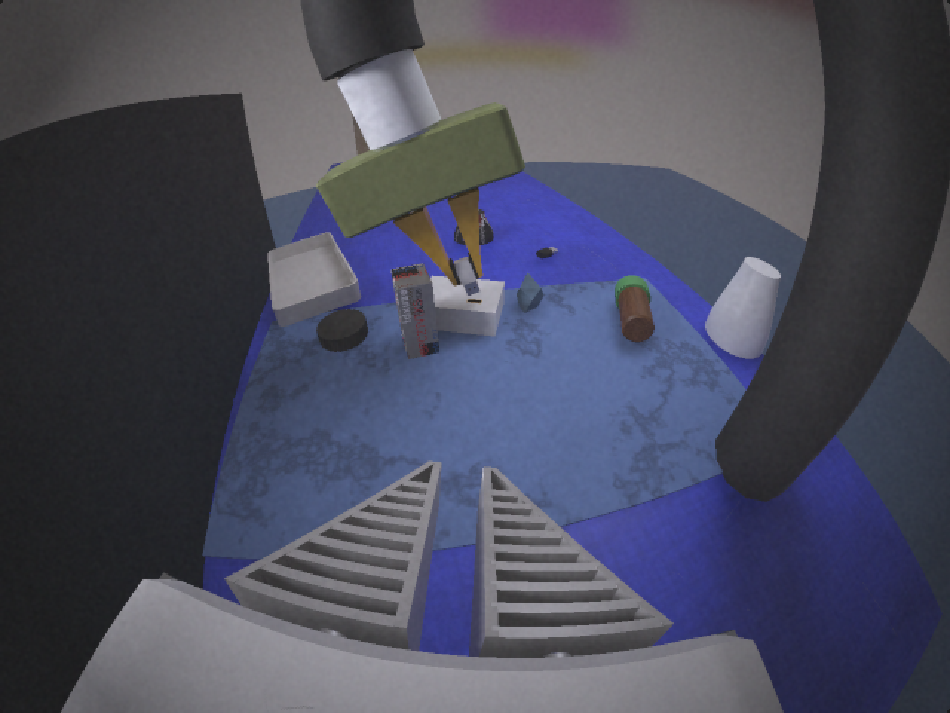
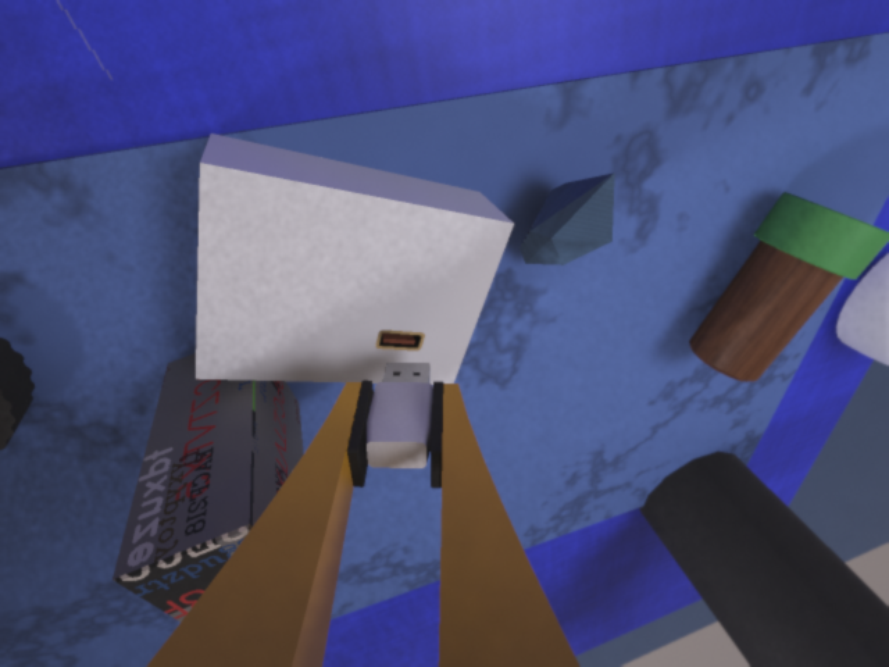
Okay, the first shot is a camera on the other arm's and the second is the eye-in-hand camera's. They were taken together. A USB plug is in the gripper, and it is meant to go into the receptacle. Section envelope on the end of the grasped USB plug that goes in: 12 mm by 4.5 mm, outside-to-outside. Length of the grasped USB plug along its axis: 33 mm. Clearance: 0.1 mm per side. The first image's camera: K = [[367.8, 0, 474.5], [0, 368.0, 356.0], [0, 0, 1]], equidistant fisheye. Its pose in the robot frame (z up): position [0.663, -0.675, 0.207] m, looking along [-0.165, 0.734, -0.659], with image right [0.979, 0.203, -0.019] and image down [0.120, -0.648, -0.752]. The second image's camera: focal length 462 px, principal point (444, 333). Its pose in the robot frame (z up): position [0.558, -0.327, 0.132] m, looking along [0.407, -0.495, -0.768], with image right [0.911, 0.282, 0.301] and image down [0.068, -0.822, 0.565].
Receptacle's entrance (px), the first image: (474, 300)
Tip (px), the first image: (474, 292)
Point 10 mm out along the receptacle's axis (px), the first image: (474, 291)
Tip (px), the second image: (408, 368)
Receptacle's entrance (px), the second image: (400, 340)
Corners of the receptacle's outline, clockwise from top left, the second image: (382, 332), (422, 335), (418, 348), (378, 346)
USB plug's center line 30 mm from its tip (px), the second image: (398, 445)
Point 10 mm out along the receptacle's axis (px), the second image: (408, 361)
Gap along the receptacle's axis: 10.1 mm
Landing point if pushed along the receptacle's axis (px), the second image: (400, 347)
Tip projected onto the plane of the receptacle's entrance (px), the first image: (474, 302)
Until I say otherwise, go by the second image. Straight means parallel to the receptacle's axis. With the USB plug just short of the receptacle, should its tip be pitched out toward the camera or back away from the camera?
Out toward the camera
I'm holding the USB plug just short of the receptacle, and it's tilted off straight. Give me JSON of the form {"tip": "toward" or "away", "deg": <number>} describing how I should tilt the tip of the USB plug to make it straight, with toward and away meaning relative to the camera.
{"tip": "toward", "deg": 11}
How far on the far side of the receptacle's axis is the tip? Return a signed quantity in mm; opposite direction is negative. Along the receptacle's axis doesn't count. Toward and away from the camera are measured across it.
2.4
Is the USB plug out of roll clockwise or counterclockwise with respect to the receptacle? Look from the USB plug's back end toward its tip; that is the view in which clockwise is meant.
Counterclockwise
